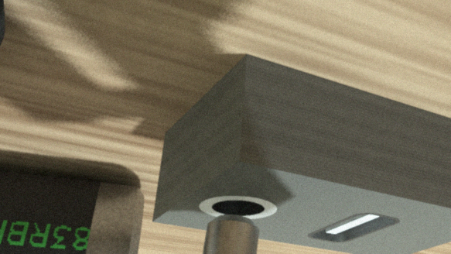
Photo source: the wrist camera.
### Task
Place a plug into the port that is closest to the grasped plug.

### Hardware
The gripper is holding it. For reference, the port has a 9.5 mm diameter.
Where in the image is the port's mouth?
(238, 208)

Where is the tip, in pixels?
(234, 220)

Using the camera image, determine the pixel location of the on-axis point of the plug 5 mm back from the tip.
(230, 250)

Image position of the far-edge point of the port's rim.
(237, 215)

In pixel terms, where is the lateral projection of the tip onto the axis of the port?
(236, 227)

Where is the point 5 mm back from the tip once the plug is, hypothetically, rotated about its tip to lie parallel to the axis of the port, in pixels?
(232, 250)

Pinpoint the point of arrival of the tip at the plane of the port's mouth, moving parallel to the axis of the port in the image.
(235, 199)

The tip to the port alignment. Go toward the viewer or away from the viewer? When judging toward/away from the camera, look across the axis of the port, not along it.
away

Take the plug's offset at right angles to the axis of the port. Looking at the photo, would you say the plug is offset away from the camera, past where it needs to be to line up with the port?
No

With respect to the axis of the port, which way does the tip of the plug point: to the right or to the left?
right
